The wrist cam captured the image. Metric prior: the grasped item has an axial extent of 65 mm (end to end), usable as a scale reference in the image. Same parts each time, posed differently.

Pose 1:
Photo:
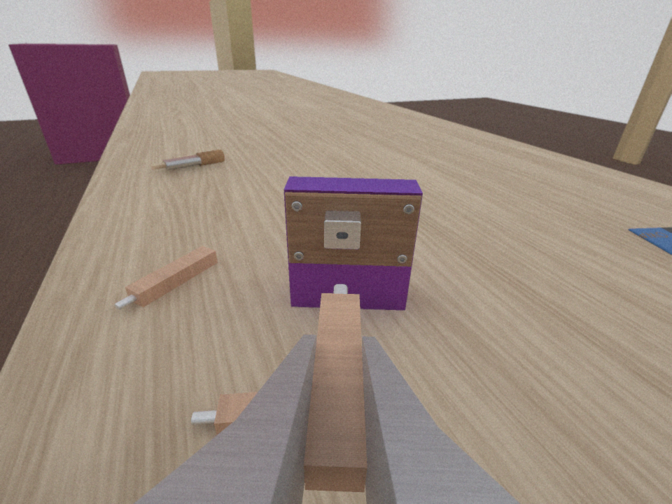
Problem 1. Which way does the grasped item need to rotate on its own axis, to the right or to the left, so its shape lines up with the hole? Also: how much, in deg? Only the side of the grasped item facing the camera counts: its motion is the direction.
0°
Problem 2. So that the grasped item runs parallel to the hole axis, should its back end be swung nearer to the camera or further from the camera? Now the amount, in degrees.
0°
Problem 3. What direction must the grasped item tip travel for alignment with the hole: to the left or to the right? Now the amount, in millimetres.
0.0 mm
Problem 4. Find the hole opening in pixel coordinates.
[342, 235]
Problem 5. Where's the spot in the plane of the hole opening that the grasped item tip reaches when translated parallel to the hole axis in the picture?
[342, 235]
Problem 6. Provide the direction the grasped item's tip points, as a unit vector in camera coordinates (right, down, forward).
[0.03, -0.51, 0.86]
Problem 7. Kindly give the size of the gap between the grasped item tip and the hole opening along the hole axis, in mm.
39.3 mm

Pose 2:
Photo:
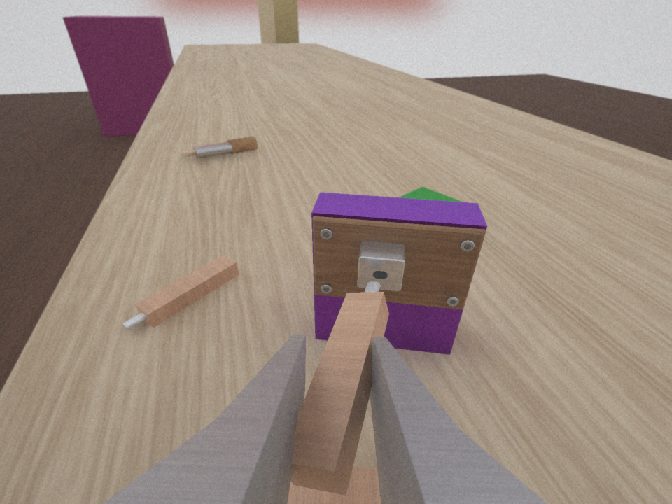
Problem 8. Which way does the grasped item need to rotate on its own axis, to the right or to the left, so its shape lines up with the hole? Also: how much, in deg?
Right, 16°
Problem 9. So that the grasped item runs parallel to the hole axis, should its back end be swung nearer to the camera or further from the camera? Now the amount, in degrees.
0°
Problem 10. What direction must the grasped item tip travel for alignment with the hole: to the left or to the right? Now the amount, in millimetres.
Right, 2.0 mm
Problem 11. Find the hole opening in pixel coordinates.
[380, 275]
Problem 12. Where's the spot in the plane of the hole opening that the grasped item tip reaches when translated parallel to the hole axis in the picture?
[374, 274]
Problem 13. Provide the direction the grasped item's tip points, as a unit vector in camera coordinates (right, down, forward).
[0.28, -0.55, 0.79]
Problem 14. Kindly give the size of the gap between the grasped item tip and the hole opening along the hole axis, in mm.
6.0 mm

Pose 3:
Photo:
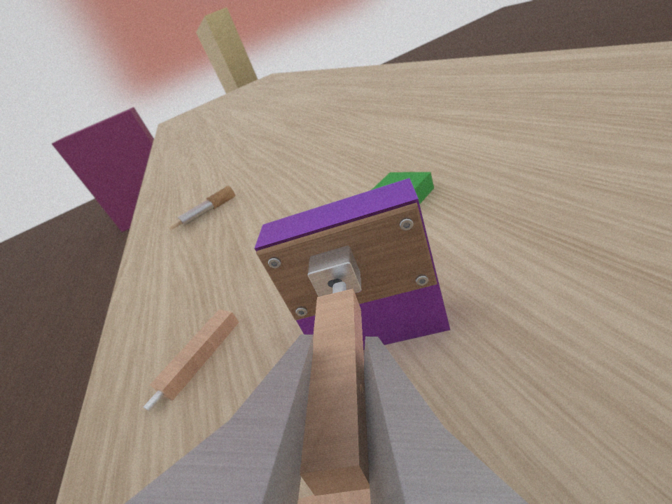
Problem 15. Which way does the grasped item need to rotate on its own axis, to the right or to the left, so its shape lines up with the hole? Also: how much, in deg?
Left, 2°
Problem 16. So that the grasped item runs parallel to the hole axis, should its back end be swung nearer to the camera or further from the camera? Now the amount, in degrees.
Further, 2°
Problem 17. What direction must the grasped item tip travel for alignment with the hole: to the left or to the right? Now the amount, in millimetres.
Left, 1.7 mm
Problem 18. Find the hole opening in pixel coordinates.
[334, 283]
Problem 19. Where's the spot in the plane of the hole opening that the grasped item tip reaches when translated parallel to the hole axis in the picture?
[339, 280]
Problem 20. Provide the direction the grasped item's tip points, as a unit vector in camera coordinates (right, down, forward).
[0.02, -0.53, 0.85]
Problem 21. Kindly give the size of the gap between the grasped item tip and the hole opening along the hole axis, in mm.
2.6 mm

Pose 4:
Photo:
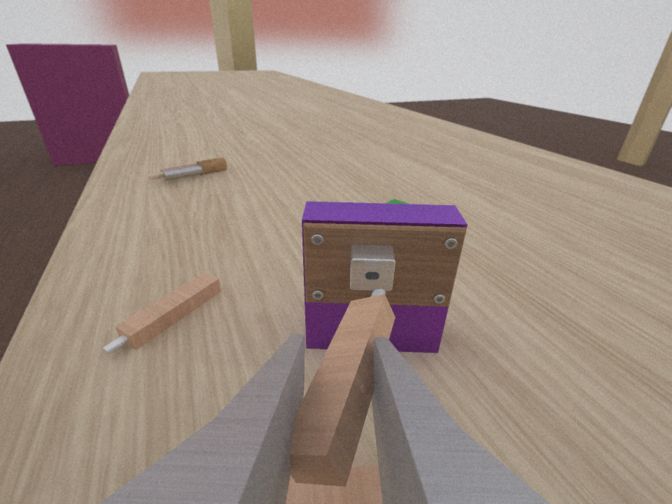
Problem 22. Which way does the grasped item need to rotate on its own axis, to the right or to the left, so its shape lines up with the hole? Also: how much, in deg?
Right, 27°
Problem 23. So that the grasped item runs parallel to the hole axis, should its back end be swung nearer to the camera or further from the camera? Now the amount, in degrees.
Further, 4°
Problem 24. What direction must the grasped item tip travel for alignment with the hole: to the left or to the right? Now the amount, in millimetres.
Left, 1.9 mm
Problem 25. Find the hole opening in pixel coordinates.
[372, 275]
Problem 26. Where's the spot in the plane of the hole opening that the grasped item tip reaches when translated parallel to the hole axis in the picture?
[377, 276]
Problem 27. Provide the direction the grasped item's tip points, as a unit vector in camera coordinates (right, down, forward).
[0.32, -0.46, 0.83]
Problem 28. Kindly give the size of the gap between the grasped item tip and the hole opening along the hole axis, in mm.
10.0 mm
